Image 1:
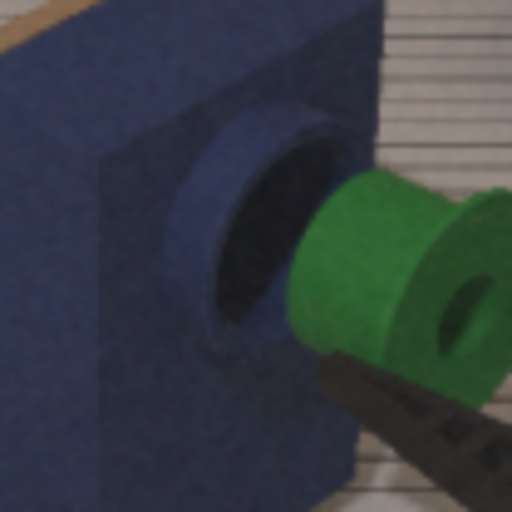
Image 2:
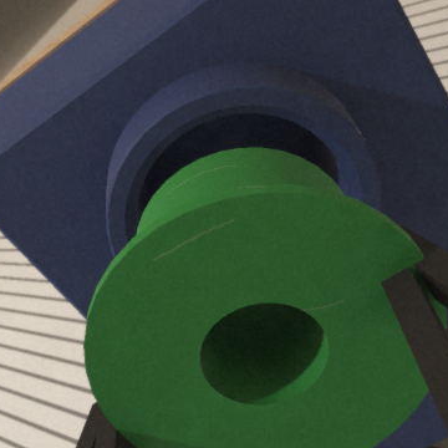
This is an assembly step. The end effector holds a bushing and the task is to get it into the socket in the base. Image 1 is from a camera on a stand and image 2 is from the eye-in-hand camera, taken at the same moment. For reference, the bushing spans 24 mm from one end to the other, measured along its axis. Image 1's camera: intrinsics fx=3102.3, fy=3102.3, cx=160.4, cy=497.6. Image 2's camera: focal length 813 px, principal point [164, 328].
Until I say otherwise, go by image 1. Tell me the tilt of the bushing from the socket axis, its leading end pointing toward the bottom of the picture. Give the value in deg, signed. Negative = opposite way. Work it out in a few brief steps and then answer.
Leading end at [351, 260]
20 mm back along its center line: [446, 307]
If it were straight, that would be at [448, 308]
The difference has a component of 0.6 px toward the top of the picture
At about 6.33 px/mm, that's 0.6 / 6.33 = 0.1 mm
Its rear end leans asin(0.1 / 20) = 0° that way
So: 0
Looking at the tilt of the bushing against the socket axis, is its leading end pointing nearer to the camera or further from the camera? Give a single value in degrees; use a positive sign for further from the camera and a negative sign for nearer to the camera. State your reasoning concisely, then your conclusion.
If it were straight, the bushing would be seen about 59° from end-on
It's seen about 58° from end-on
Its rear end leans 59 - 58 = 1° nearer to the camera, so its leading end points further from the camera
So: 1
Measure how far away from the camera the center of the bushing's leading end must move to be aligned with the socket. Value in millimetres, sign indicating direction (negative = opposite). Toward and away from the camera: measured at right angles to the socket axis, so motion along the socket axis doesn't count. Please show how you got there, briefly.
Image 1: leading end at [351, 260], socket at [290, 242]
Image 2: leading end at [245, 251], socket at [243, 220]
Let g be the gap along the axis, d the offset away from image 1's camera, and s the offset downward in image 1
s ≈ -1.9 mm
In image 1 it looks 10.0 mm out along the axis: 0.85 g + 0.53 d = 10.0
In image 2 it looks -0.9 mm across the axis (right is positive): 0.94 d - 0.35 s = -0.9
Solving: g = 12.8 mm, d = -1.7 mm
So: 1.7
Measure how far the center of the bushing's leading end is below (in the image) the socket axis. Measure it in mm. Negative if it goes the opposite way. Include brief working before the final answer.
Leading end at [351, 260], socket at [290, 242]
Gap along the axis ≈ 12.8 mm
Pushed straight in, it lands at [291, 229]
Its miss has a component of 11.7 px toward the top of the picture
Scale that way ≈ 6.1 px/mm
Offset = 11.7 / 6.1 = 1.9 mm
So: -1.9
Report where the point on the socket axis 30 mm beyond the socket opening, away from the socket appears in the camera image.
[433, 314]
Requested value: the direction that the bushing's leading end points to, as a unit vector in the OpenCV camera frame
[-0.72, -0.42, 0.55]
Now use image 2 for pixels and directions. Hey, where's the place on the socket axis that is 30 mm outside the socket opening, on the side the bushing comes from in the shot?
[272, 335]
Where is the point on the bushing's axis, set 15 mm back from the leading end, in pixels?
[256, 311]
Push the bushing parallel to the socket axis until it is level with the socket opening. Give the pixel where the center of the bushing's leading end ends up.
[235, 208]
